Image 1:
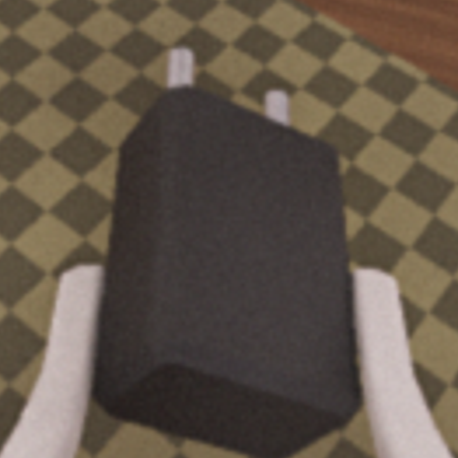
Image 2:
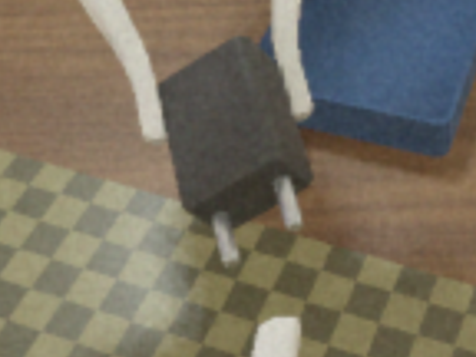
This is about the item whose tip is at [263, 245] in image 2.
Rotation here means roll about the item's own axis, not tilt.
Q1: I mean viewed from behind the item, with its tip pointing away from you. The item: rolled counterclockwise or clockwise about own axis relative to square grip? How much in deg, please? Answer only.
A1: clockwise, 32 degrees
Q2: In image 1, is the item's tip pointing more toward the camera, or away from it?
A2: away
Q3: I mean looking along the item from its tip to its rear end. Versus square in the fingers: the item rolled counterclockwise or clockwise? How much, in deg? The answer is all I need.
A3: counterclockwise, 32 degrees
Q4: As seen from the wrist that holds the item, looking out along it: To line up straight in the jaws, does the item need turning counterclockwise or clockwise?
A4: counterclockwise
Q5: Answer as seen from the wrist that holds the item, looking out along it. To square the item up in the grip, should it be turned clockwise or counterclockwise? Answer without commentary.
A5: counterclockwise
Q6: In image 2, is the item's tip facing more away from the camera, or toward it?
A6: toward
